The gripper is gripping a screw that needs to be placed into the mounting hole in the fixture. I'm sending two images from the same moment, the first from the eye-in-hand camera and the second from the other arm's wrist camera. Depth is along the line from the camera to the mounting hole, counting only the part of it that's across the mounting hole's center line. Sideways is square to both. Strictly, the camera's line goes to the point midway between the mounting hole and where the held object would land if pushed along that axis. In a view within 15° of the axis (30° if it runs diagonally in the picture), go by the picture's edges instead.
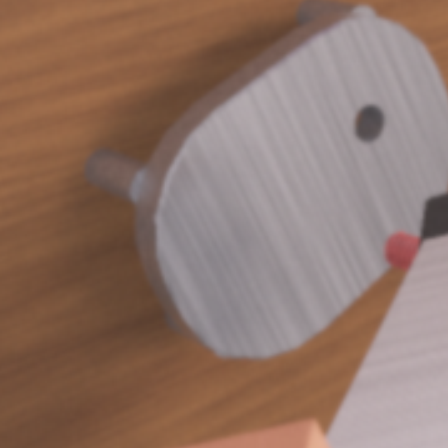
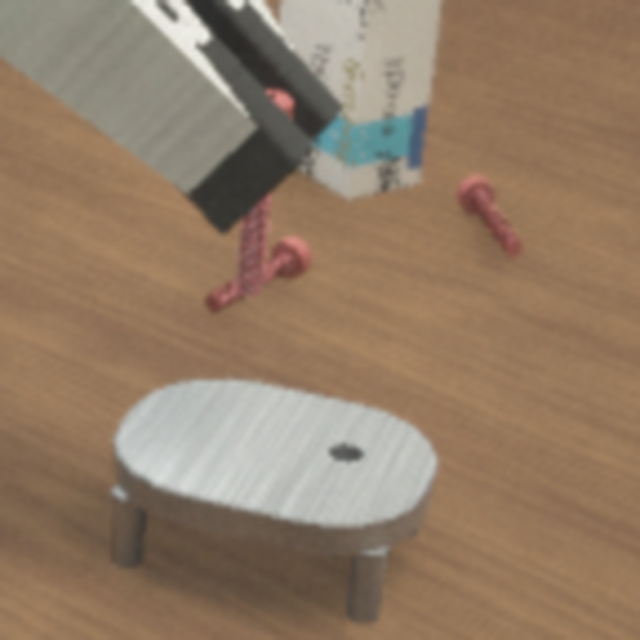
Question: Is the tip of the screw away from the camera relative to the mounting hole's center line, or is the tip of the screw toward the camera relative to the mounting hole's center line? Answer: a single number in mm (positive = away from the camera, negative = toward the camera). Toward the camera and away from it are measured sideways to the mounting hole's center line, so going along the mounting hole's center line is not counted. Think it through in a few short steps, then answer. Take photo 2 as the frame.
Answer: Photo 2: tip at [248, 291], mounting hole at [346, 452]
Photo 1: tip at [396, 248], mounting hole at [369, 123]
Let g be the gap along the axis, d the offset away from photo 2's camera, and s the offset to the right in photo 2
s ≈ -16.2 mm
In photo 2 it looks 21.4 mm out along the axis: 0.86 g + 0.51 d + 0.02 s = 21.4
In photo 1 it looks 6.9 mm out along the axis: 0.65 g - 0.67 d + 0.36 s = 6.9
Solving: g = 23.2 mm, d = 3.5 mm
=> 3.5
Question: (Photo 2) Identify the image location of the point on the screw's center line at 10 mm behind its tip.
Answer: [254, 225]
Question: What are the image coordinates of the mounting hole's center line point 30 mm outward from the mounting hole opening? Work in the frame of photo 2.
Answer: [366, 266]
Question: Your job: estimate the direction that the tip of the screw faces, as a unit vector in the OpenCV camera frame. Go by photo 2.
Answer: [-0.08, 0.83, 0.55]
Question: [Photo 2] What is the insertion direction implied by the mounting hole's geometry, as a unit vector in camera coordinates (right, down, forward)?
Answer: [-0.06, 0.82, 0.56]
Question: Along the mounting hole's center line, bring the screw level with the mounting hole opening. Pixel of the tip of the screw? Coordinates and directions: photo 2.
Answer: [239, 431]
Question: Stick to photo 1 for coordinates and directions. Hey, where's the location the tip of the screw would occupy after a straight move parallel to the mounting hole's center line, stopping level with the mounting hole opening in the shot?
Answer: [279, 203]
